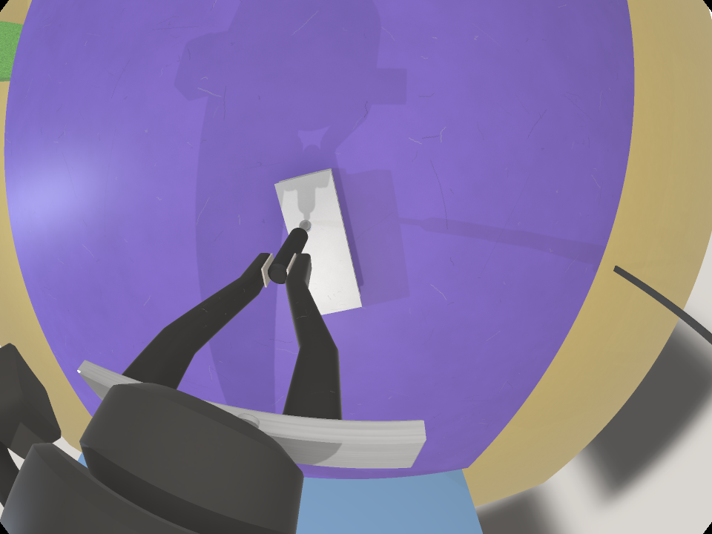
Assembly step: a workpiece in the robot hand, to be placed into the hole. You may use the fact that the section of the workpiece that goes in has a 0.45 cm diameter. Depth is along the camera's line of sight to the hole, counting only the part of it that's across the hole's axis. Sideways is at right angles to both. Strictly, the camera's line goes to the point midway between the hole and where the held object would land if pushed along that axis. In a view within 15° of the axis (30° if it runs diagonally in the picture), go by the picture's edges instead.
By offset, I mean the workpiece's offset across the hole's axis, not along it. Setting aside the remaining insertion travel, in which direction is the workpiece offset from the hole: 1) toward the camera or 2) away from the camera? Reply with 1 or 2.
1

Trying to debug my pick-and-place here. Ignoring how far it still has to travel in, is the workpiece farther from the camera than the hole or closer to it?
Closer

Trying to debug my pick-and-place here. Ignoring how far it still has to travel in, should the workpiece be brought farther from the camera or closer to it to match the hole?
Farther

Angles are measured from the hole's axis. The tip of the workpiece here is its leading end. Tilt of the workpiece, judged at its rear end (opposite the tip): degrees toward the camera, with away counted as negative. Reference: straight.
-8.3°

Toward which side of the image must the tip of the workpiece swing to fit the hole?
Left

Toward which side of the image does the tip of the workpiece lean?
Right
